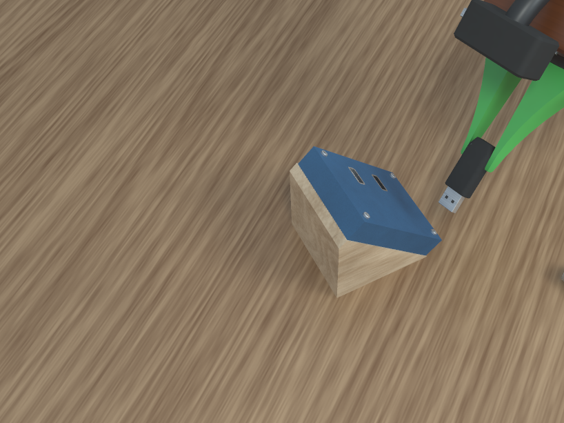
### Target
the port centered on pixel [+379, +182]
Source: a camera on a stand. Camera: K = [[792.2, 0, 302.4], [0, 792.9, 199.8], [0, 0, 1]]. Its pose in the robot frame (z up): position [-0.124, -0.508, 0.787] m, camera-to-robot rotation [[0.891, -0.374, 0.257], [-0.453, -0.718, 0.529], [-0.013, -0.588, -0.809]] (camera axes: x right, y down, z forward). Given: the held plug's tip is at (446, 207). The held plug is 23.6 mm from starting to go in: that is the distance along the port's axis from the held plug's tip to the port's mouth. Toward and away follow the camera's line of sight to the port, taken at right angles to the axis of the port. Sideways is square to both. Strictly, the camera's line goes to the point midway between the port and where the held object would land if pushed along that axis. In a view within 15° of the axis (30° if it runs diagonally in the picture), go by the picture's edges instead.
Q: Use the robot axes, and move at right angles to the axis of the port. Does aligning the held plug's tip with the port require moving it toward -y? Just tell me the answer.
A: no

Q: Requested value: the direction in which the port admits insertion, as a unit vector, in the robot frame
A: [-0.71, 0.00, -0.70]

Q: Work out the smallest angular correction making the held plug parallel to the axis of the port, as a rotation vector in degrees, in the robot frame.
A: [11, 1, -11]

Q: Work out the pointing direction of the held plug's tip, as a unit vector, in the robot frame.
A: [-0.67, -0.26, -0.69]

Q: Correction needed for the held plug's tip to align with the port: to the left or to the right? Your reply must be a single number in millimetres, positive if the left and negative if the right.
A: +41

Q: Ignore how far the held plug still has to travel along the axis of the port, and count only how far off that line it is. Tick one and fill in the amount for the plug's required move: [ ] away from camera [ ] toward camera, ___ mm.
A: Away from camera, 15 mm

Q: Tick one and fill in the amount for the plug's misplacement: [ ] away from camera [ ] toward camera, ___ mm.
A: Toward camera, 15 mm

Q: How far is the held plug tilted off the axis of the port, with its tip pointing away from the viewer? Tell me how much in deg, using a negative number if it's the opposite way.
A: -7

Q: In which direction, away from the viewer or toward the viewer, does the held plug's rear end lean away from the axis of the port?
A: away

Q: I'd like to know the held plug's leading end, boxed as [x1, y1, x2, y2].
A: [437, 202, 455, 213]

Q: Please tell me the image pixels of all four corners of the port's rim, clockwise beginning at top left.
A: (372, 175), (376, 176), (386, 190), (382, 189)

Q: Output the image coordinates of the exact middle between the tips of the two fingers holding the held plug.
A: (475, 163)

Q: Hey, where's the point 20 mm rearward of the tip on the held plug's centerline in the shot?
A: (463, 179)

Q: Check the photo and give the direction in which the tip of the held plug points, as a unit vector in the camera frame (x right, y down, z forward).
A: [-0.47, 0.84, 0.25]

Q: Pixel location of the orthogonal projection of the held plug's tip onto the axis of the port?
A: (404, 157)

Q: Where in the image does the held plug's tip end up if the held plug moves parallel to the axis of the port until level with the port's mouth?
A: (420, 233)

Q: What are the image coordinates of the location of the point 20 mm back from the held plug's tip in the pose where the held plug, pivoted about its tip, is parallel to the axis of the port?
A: (469, 185)
